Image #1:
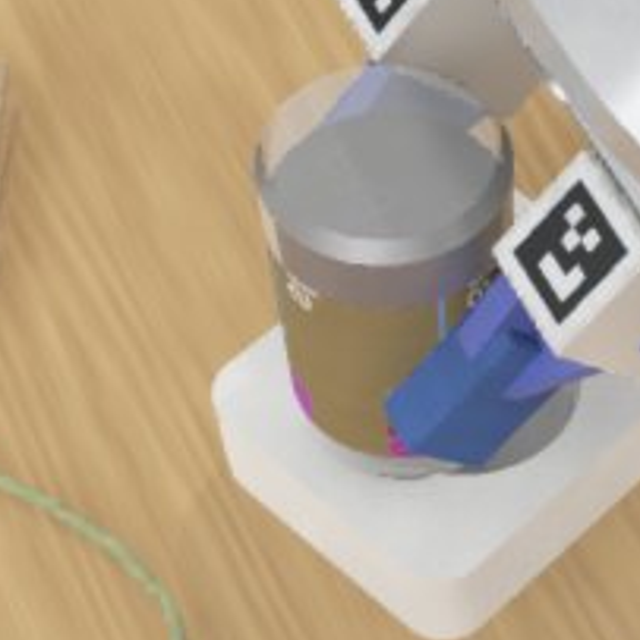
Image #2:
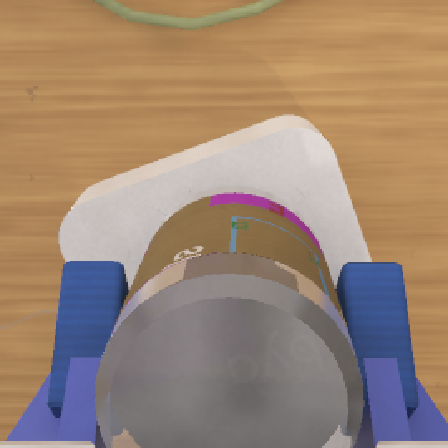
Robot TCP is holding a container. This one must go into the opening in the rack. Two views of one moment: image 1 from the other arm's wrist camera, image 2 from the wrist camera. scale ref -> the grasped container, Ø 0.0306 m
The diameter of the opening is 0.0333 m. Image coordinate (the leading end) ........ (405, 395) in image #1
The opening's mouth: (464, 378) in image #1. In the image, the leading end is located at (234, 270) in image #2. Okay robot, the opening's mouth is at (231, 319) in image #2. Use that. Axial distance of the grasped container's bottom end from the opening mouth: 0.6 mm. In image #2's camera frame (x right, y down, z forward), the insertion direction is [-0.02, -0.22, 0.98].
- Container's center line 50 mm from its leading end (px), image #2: (228, 404)
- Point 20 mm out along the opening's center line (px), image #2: (233, 366)
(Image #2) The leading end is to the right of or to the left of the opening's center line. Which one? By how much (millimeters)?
Right, 1 mm
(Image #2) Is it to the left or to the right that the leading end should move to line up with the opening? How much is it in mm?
Left, 1 mm
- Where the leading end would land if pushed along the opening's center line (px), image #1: (405, 398)
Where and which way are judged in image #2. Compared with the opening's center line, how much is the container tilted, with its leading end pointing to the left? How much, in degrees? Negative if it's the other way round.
-2
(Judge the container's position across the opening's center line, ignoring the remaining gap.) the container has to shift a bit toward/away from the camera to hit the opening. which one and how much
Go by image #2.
away, 9 mm
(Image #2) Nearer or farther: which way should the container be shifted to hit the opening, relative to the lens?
Farther
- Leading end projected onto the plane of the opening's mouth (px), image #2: (234, 269)
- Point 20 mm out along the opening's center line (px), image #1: (459, 289)
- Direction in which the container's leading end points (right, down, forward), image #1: [-0.04, 0.47, 0.88]
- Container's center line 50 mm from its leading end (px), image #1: (384, 159)
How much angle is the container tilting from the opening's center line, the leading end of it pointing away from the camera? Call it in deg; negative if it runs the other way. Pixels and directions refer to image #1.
2
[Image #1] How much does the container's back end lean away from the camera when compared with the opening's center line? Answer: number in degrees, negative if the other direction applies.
-2
